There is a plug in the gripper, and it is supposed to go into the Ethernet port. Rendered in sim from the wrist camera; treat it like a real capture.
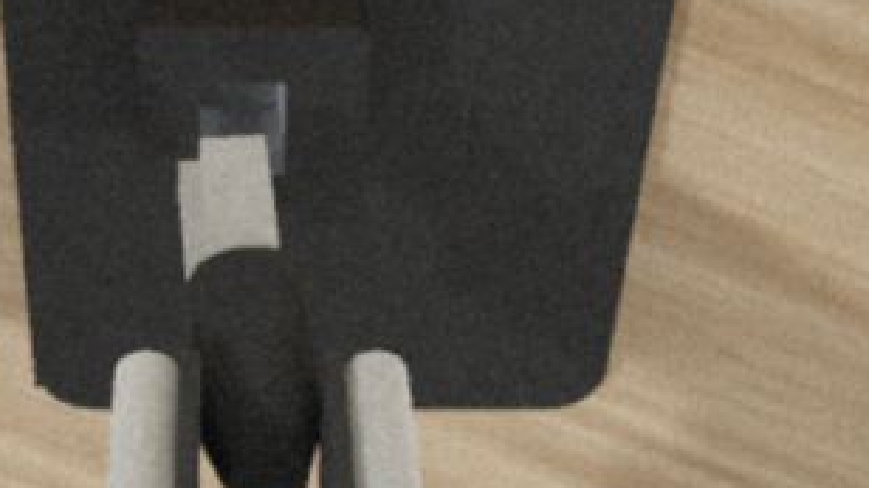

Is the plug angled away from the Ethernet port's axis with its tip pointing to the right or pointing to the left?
Left
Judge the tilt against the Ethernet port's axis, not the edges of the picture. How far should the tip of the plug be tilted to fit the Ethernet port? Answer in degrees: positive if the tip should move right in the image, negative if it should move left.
+4.7°
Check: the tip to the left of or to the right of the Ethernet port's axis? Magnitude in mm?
Left, 2.3 mm
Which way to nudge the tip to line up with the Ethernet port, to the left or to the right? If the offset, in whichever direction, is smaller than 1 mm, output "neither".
Right
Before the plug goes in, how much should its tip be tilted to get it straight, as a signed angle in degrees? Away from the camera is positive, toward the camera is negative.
+14.9°
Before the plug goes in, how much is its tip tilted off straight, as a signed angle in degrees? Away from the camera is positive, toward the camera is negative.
-14.9°
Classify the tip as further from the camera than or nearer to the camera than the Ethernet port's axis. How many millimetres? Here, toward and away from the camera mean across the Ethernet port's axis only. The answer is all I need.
Nearer, 2.4 mm
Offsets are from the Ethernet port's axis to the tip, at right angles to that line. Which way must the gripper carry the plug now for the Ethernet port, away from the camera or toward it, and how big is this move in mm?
Away from the camera, 2.4 mm.
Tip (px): (230, 172)
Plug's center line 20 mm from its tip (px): (249, 328)
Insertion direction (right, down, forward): [0.00, -0.62, 0.78]
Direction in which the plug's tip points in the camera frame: [-0.09, -0.80, 0.60]
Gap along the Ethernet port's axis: 11.7 mm
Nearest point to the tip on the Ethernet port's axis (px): (253, 190)
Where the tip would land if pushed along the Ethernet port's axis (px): (230, 112)
